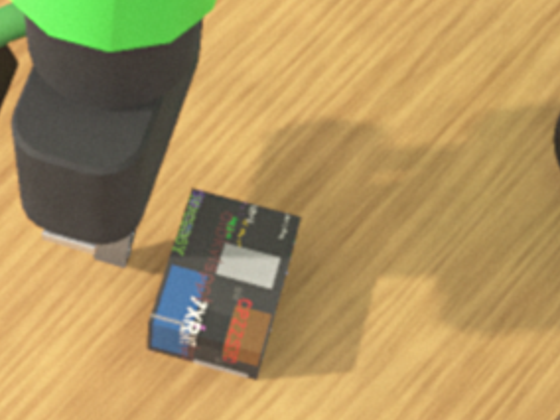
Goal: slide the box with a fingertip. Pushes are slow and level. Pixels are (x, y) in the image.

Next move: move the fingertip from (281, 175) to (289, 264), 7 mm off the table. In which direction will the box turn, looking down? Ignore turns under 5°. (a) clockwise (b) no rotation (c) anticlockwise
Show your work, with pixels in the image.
In the image, it goes mostly down.
The center of mass is at (224, 283). Projected to the push's height, it's at (222, 291).
The push's line passes right of the center of mass.
Pushing down, right of the center of mass, turns it clockwise.
Answer: a
